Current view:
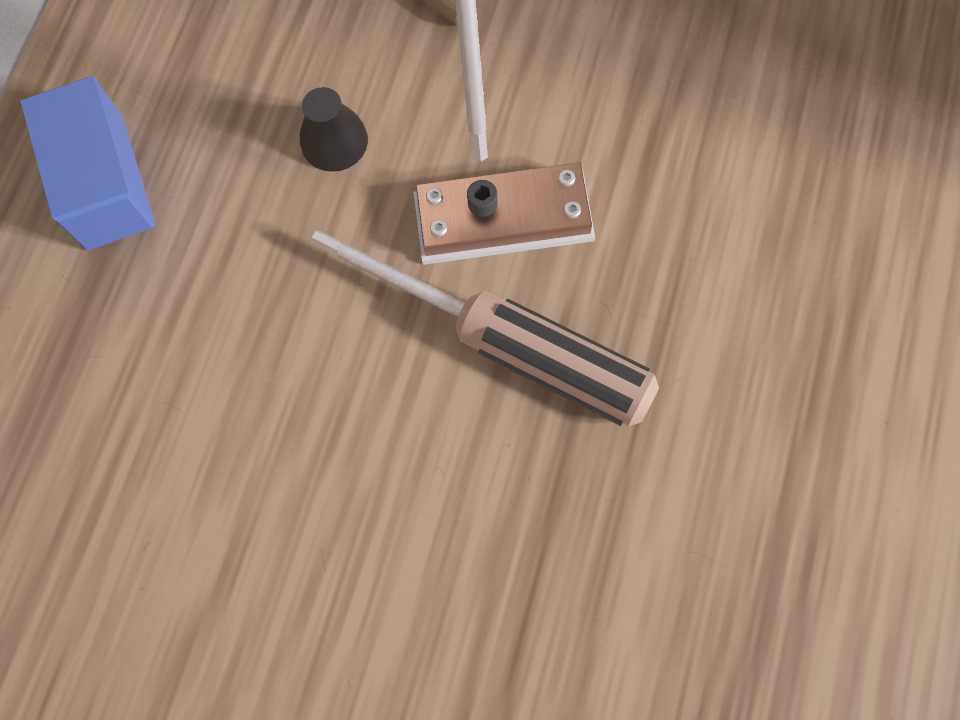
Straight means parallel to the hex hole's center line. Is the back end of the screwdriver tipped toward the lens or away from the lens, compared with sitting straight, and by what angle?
Away from the lens, 21°
